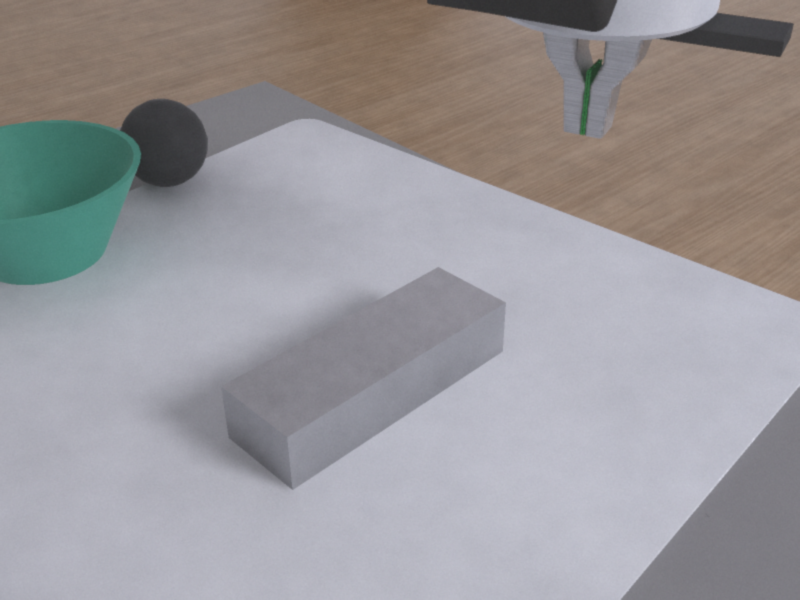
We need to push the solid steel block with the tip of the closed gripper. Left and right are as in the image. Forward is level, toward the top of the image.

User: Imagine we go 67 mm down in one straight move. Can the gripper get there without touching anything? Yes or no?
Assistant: Yes
